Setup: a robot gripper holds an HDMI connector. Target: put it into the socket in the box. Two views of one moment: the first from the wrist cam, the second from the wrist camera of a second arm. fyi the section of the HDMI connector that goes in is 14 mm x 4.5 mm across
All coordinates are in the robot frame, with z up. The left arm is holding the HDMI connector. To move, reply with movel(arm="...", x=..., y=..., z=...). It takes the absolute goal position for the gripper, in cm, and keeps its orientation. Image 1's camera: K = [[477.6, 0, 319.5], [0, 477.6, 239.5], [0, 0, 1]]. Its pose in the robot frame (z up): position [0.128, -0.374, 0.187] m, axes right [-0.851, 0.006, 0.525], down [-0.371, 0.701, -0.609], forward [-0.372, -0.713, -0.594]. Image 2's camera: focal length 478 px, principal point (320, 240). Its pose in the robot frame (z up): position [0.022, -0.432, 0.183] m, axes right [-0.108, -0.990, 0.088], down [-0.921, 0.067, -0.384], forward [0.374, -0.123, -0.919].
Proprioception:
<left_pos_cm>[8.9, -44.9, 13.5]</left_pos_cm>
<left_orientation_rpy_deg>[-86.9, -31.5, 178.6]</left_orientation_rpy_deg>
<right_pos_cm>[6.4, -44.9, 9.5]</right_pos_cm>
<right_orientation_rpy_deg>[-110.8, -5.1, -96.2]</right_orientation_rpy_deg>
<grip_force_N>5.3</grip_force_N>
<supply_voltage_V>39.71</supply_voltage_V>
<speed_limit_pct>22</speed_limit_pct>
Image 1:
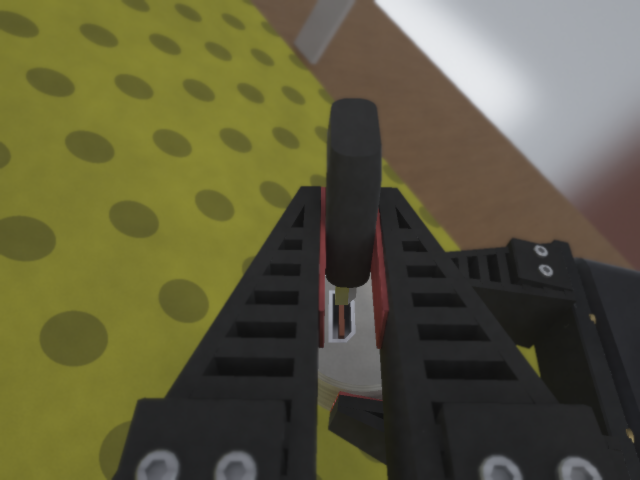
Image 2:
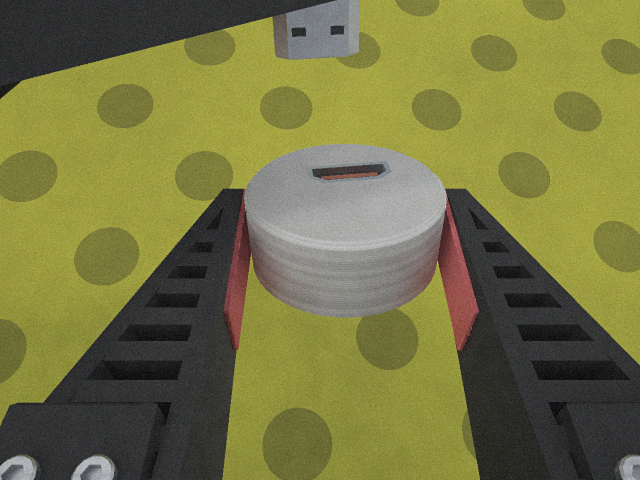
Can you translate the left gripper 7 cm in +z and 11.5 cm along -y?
movel(arm="left", x=8.9, y=-56.4, z=20.5)
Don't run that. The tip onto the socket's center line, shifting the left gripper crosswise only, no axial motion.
movel(arm="left", x=8.9, y=-45.5, z=13.5)
